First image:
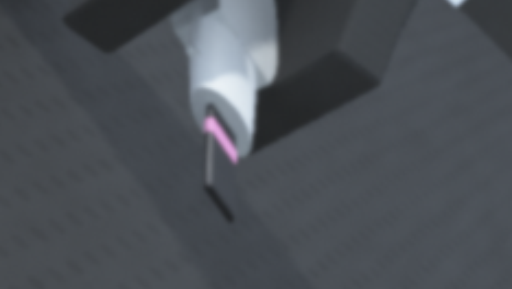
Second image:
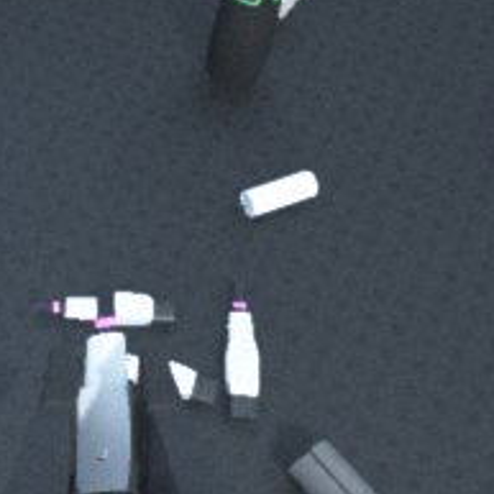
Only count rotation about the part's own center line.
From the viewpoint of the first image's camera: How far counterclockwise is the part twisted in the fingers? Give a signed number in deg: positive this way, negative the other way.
-20
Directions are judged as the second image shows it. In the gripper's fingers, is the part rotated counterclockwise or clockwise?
counterclockwise
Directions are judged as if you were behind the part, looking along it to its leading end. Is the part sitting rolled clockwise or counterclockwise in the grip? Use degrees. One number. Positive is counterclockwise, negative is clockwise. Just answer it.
20
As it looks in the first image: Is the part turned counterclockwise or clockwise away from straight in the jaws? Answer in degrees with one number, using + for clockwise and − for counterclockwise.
20
